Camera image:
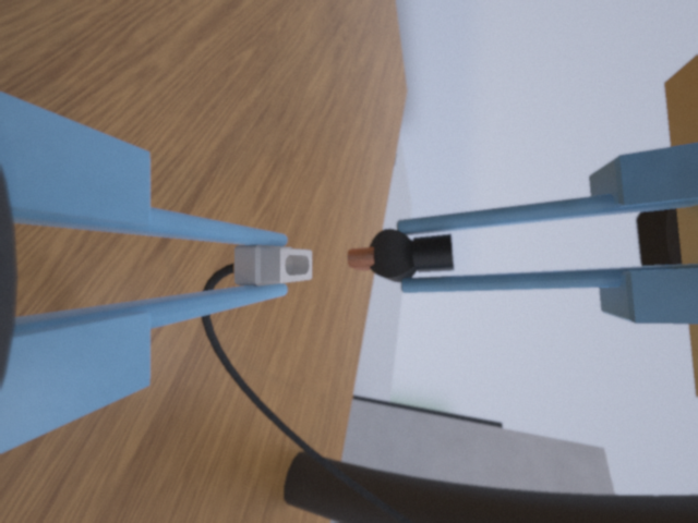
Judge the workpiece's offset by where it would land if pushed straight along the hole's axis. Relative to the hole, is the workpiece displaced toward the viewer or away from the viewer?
Away from the viewer
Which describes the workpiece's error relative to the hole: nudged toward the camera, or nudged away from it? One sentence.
It's nudged away from the camera.
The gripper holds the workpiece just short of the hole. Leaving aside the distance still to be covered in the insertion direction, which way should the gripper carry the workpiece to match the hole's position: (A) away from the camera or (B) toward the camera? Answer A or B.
B
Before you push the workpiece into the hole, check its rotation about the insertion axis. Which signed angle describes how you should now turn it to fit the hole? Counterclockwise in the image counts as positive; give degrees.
+9°
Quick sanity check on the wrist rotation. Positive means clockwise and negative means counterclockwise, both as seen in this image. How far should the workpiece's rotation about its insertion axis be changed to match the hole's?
-9°
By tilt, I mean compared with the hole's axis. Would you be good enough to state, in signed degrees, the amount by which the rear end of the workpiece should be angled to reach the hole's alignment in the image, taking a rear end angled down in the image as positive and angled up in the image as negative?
+4°
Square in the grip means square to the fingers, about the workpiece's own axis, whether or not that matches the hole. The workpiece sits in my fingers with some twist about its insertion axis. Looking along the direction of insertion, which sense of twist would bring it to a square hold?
Counterclockwise
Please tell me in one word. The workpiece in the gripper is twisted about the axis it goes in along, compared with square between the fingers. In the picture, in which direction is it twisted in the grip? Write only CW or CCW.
CW
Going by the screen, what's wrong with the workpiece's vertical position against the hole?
It's high
